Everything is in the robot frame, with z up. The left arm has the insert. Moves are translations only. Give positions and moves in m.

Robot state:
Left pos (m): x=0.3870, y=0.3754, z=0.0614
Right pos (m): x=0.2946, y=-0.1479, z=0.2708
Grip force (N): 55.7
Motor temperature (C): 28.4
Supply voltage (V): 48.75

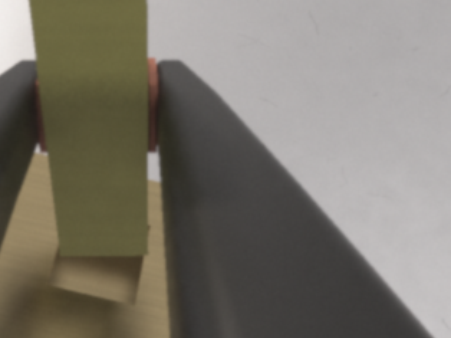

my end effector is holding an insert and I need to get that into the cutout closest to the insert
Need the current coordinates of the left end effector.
x=0.3870, y=0.3754, z=0.0614
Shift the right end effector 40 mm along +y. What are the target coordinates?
x=0.2946, y=-0.1079, z=0.2708
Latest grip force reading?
55.7 N
